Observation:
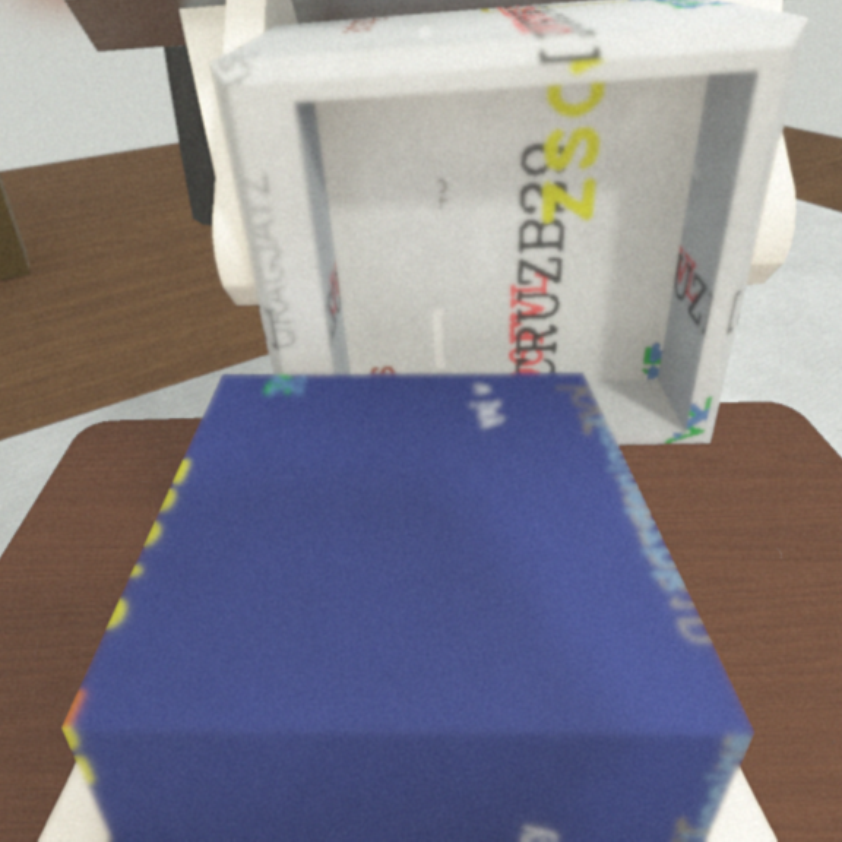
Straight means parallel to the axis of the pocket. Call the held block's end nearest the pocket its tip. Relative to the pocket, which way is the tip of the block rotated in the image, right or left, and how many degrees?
Left, 3 degrees
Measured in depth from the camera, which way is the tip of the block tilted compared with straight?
Away from the camera
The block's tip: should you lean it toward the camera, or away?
toward
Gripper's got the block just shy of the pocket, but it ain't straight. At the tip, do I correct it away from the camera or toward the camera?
Toward
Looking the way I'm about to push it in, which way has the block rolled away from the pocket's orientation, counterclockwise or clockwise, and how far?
Clockwise, 3°.
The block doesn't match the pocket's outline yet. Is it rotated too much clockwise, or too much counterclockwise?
It's rotated too much clockwise.
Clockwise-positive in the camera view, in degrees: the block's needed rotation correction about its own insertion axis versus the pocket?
-3°
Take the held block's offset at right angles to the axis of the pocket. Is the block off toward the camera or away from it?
away
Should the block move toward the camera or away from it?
toward
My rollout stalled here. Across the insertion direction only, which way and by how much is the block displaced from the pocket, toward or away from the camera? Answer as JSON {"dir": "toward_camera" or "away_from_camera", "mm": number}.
{"dir": "away_from_camera", "mm": 30}
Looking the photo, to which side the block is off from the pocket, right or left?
Left
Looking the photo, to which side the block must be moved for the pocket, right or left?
Right
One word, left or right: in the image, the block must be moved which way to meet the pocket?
right
